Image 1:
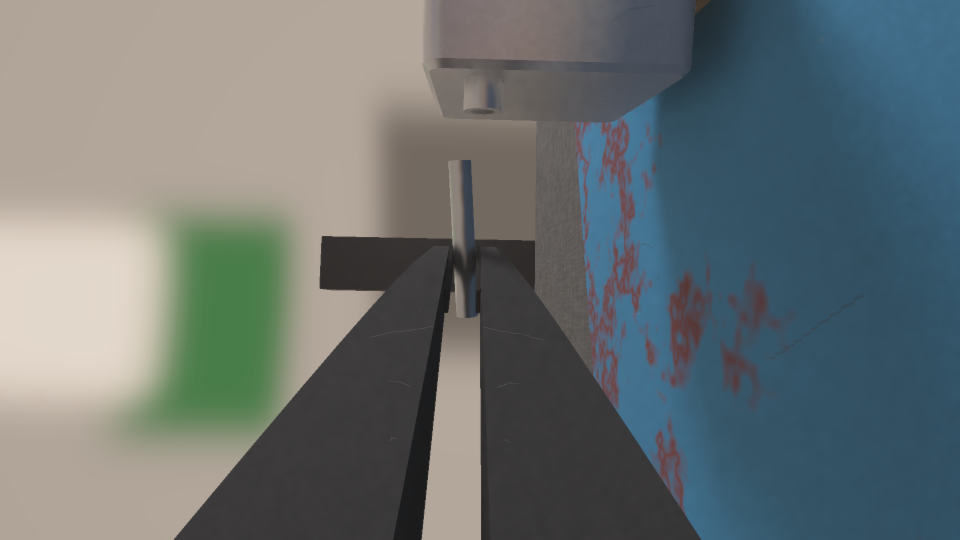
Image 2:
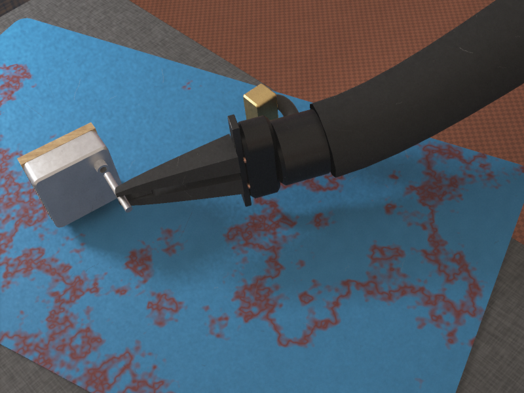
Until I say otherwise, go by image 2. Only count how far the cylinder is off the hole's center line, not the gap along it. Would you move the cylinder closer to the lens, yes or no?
No
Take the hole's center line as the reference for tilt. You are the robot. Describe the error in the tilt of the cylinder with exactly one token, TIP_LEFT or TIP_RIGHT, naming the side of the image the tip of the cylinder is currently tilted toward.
TIP_RIGHT
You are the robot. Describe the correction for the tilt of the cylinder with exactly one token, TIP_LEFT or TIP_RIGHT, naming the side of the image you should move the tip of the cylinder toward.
TIP_LEFT
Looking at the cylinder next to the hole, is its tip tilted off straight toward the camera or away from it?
Its tip is tilted off toward the camera.
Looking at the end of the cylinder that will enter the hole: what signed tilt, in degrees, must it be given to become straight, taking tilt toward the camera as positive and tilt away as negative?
-4°
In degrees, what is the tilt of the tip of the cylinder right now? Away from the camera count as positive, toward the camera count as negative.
-4°
